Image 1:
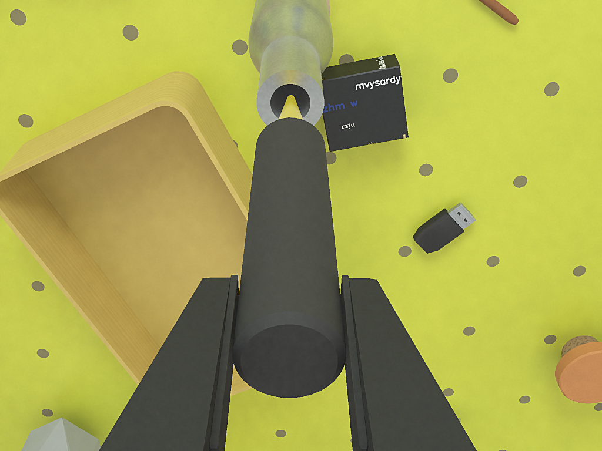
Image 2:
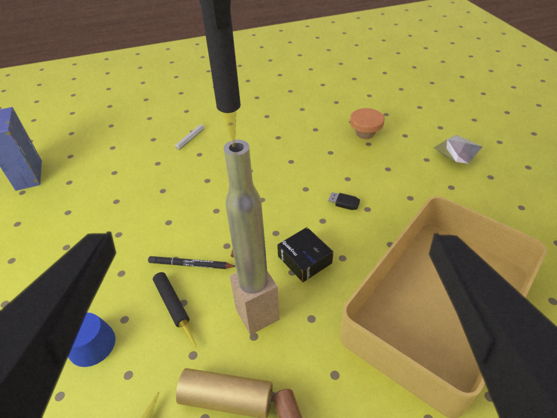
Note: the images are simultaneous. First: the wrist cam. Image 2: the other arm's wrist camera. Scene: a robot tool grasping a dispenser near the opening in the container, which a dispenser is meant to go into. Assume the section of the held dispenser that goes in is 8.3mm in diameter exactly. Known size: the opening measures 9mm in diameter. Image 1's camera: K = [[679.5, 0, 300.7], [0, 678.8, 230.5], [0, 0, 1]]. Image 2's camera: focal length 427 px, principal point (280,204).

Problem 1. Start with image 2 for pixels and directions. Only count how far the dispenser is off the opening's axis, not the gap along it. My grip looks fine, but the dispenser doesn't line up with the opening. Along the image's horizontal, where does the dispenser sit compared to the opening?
To the left of it.
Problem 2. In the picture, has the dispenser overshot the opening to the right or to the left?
It has overshot to the left.
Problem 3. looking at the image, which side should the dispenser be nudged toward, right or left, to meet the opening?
right
